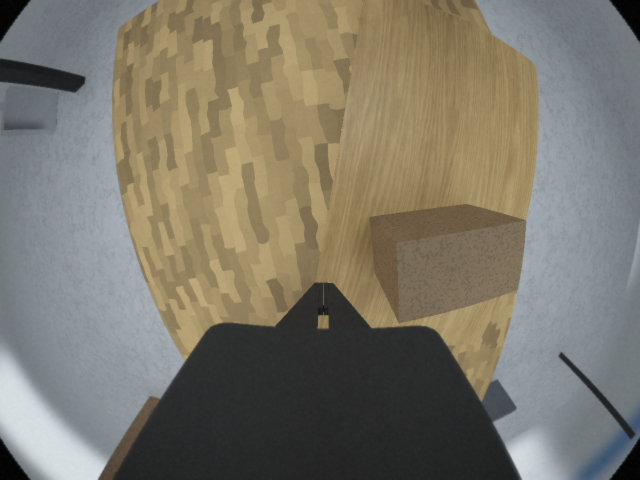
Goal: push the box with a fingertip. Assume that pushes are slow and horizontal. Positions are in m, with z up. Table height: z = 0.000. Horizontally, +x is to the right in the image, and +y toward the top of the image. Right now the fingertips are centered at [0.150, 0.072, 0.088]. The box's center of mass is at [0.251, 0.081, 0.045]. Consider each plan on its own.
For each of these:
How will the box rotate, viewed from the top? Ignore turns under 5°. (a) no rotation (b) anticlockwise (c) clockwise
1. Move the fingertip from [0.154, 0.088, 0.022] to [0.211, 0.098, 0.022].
c
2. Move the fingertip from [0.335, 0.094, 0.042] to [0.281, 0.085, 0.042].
a
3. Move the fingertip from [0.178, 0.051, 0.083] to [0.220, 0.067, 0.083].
a
